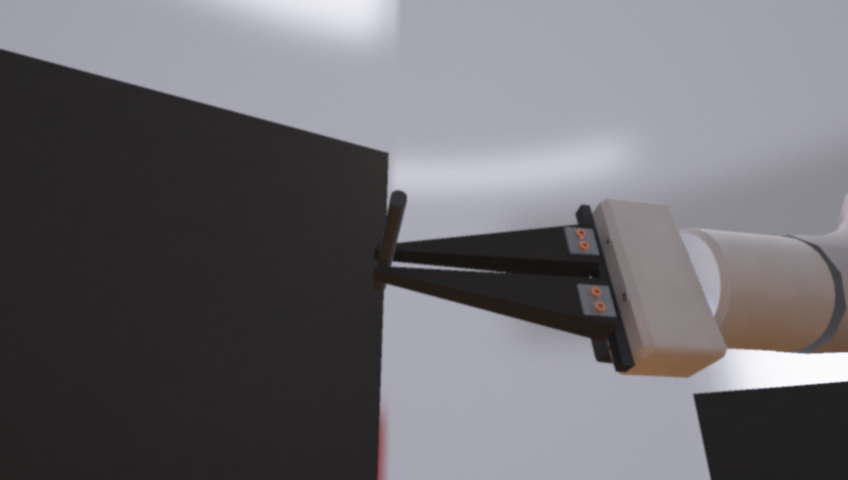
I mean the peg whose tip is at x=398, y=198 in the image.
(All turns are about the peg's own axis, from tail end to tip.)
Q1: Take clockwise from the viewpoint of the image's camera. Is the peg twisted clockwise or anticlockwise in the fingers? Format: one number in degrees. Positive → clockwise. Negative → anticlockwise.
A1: +5.4
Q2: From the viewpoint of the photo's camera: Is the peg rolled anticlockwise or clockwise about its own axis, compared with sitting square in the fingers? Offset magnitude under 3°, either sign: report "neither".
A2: Clockwise
